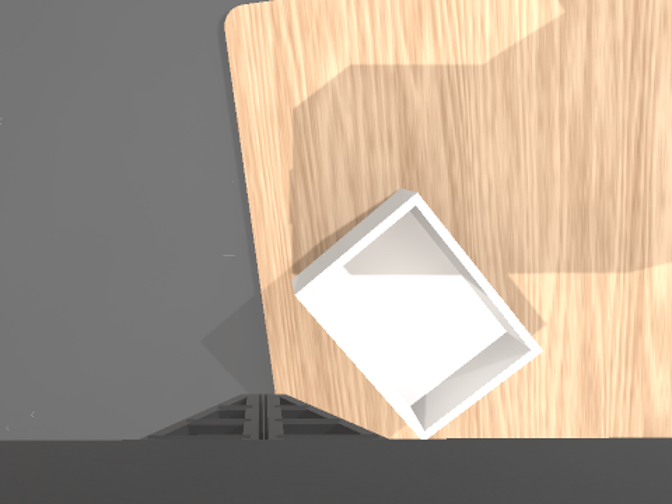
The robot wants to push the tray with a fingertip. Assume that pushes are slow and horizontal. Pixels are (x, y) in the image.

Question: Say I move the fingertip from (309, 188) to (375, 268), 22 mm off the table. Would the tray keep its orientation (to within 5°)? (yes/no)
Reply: yes
